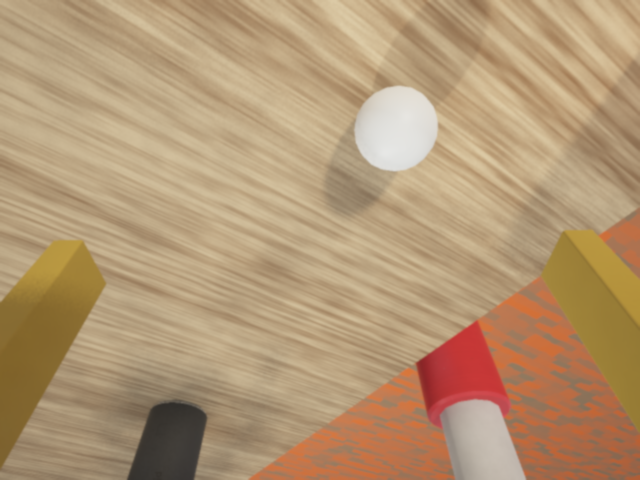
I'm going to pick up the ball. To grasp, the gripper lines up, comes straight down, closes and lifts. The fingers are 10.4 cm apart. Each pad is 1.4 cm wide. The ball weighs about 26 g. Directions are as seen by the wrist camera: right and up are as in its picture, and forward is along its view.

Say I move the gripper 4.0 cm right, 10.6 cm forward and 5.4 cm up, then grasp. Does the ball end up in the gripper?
No.
